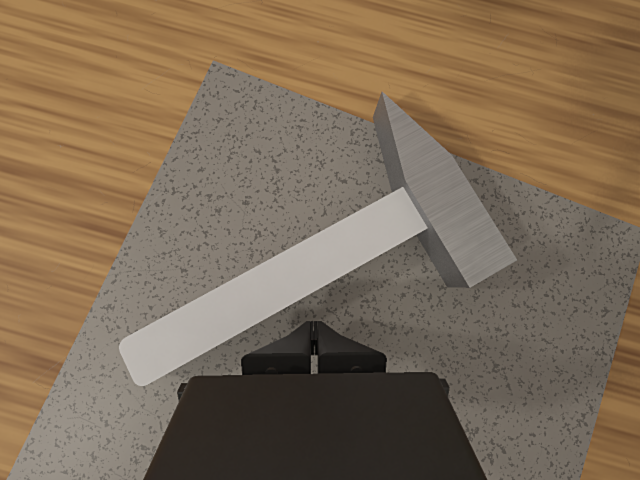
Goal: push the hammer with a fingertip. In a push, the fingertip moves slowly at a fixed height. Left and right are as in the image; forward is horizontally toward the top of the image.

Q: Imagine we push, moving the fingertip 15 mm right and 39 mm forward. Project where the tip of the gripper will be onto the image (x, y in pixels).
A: (340, 257)

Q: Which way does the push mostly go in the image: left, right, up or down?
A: up

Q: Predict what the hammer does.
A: It slides, and turns clockwise by about 10° (seen from above).
